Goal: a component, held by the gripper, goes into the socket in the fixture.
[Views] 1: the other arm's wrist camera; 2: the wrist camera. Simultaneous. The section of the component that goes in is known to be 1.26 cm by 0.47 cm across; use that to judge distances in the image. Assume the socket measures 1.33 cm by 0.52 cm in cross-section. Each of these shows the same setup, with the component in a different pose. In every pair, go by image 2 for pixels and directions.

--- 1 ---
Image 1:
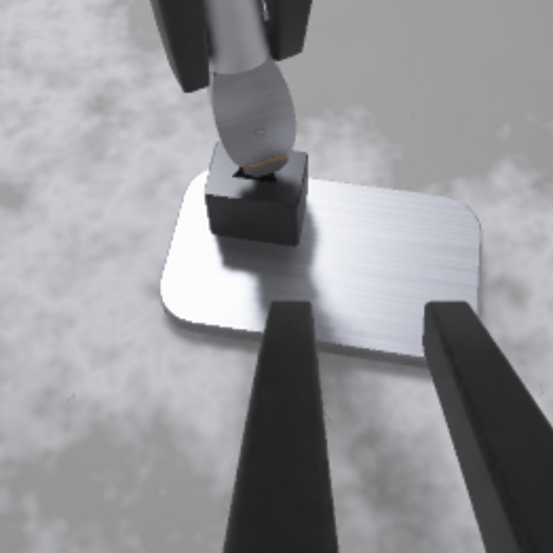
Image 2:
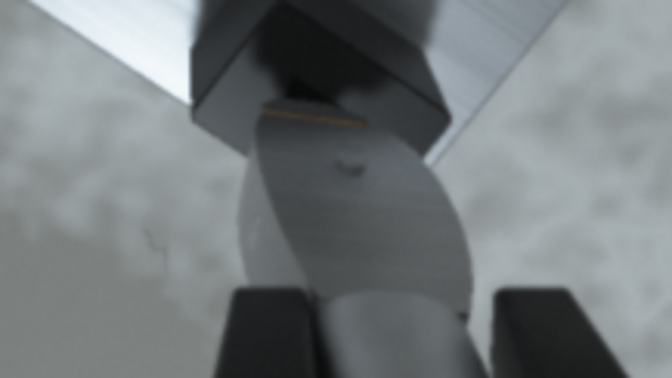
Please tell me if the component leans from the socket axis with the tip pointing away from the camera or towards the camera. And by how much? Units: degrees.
Towards, 5°

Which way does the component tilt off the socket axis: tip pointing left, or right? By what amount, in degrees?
Left, 4°

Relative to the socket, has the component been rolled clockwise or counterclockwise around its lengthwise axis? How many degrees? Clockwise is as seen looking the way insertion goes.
Counterclockwise, 25°

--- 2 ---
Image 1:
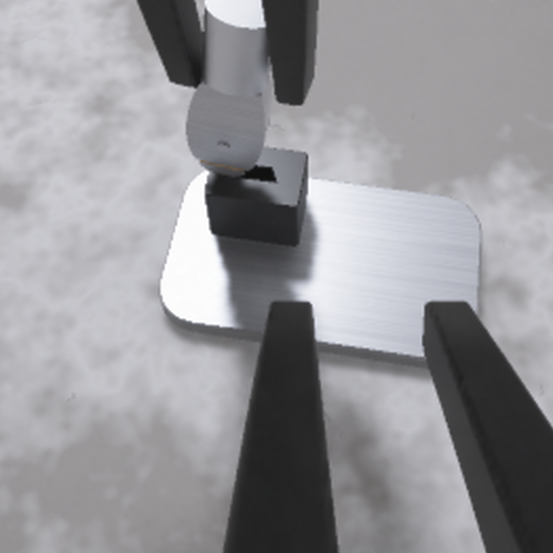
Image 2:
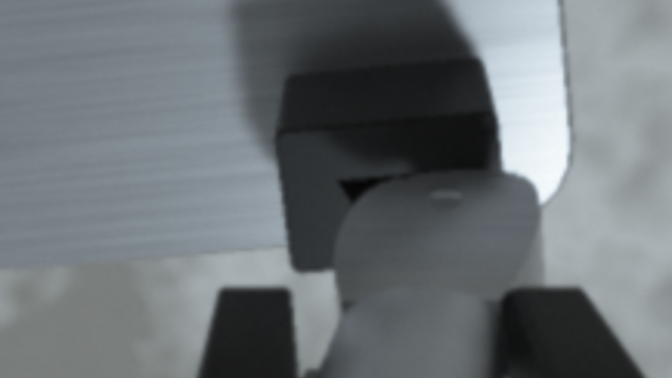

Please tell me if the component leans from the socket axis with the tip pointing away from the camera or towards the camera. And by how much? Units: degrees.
Away, 5°

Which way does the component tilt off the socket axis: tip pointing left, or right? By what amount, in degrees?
Right, 8°

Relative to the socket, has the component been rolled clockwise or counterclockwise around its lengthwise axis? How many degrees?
Clockwise, 1°

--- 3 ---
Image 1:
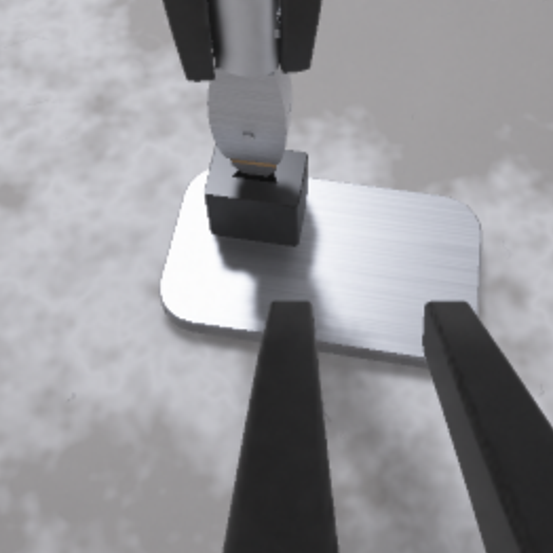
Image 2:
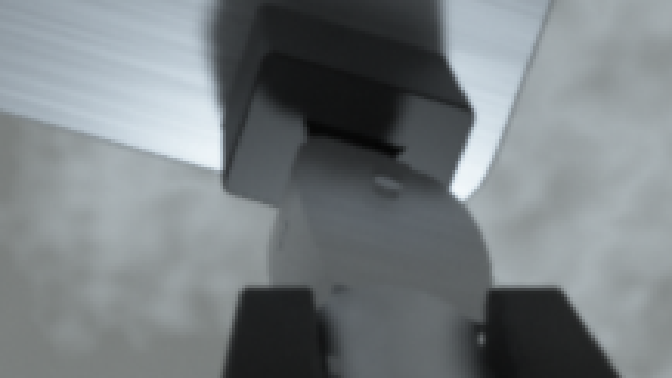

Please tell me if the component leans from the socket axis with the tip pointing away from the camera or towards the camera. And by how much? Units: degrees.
0°

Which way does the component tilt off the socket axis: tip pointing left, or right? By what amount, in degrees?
0°

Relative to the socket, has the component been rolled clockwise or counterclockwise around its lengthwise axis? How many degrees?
0°
